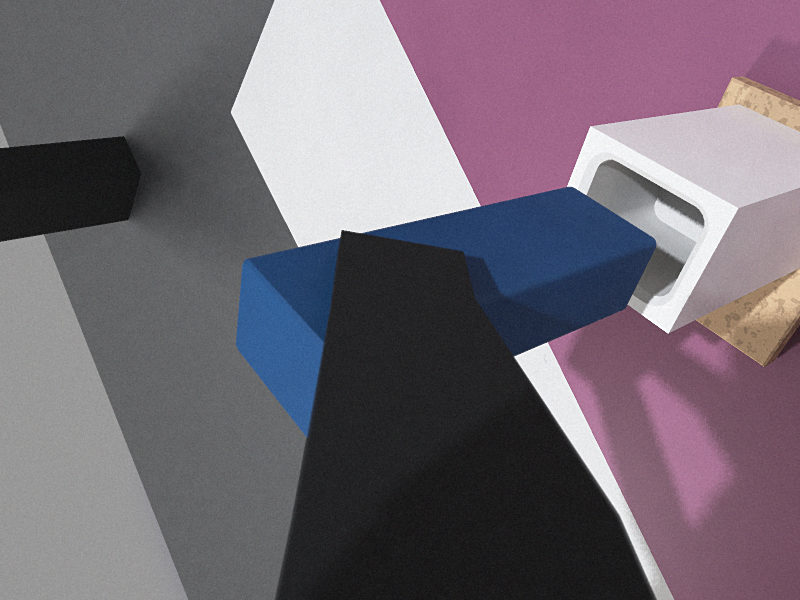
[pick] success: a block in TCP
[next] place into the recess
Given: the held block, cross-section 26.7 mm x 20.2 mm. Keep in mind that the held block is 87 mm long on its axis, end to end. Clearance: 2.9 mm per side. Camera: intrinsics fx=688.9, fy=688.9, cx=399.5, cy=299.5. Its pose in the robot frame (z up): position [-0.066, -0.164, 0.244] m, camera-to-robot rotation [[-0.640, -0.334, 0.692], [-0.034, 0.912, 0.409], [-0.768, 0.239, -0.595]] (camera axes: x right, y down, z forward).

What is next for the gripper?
It's lined up and straight, so slide it straight in.
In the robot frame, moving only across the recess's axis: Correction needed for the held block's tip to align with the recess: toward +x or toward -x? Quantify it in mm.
2.5 mm +x
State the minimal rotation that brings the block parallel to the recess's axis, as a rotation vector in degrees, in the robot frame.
[0, 0, 0]
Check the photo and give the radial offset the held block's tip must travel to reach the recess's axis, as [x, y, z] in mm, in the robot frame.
[2.5, -0.7, 0.0]
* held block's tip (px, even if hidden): (596, 247)
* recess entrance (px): (628, 229)
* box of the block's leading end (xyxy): [544, 186, 657, 309]
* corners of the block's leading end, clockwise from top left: (570, 186), (657, 241), (623, 309), (544, 252)
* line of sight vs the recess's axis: 34°
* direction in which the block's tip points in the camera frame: [0.77, -0.24, 0.59]
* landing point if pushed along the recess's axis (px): (637, 234)
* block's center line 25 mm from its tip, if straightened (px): (527, 269)
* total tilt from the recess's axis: 0°
